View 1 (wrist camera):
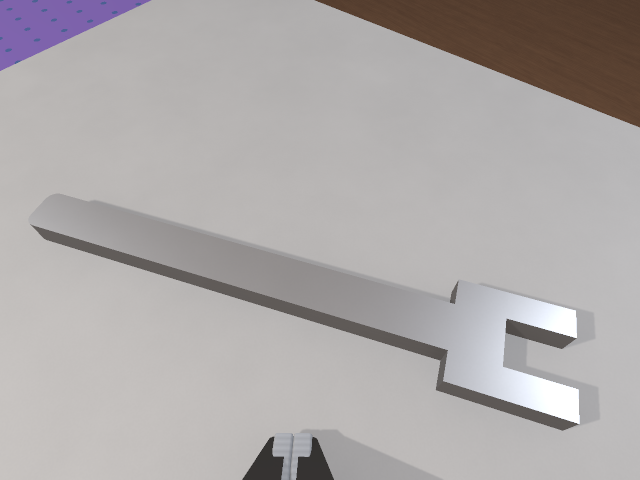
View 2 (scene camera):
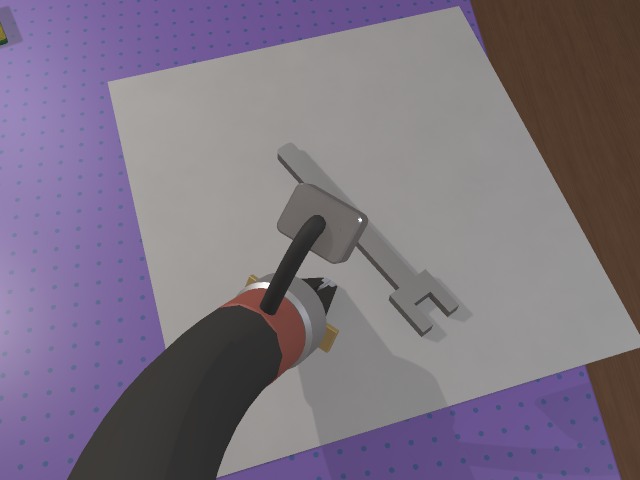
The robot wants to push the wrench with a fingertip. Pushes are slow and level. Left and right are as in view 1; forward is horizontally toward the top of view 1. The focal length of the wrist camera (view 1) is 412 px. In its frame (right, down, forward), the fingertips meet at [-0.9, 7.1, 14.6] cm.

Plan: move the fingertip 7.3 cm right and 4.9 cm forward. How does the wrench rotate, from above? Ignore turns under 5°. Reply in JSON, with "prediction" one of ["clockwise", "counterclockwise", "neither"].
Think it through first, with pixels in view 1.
The push goes from [293, 440] to [469, 313].
In view 1, it goes mostly right.
The center of mass is at [299, 288].
The push's line passes below the center of mass.
Pushing right, below the center of mass, turns it counterclockwise.
Answer: {"prediction": "counterclockwise"}
